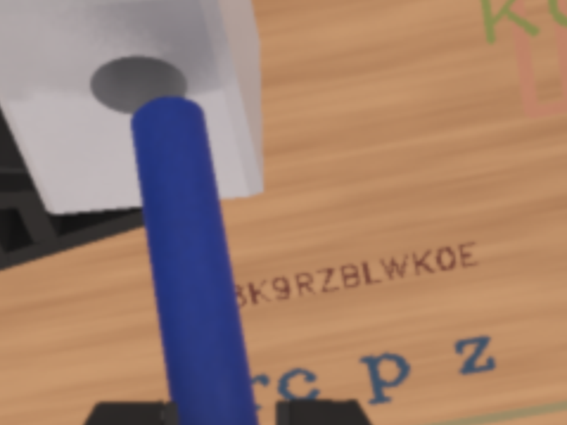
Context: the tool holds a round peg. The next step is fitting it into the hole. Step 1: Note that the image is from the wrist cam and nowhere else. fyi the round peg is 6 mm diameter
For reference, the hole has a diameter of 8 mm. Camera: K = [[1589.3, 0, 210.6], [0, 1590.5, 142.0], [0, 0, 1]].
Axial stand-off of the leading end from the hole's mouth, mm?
3.4 mm
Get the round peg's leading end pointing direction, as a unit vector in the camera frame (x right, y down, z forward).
[-0.14, -0.81, 0.56]
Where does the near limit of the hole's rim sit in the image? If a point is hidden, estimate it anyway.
(139, 56)
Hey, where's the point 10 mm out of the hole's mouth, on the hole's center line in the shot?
(135, 188)
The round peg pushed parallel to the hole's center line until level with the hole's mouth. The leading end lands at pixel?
(167, 80)
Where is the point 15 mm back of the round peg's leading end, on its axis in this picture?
(192, 274)
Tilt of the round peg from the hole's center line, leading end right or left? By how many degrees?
8 degrees left
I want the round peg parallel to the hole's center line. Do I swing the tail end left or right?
left
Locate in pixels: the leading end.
(166, 113)
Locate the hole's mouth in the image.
(138, 86)
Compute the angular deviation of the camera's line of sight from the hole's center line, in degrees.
53
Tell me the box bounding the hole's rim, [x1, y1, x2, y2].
[90, 56, 187, 115]
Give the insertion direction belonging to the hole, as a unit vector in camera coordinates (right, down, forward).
[0.00, -0.82, 0.58]
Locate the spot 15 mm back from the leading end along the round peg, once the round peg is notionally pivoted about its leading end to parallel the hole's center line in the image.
(164, 275)
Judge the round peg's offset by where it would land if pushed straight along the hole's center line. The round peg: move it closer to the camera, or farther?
Farther
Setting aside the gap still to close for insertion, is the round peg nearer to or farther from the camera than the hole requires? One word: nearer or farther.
nearer
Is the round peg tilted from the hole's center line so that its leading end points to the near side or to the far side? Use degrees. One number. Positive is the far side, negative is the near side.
0
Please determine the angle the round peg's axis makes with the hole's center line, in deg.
8
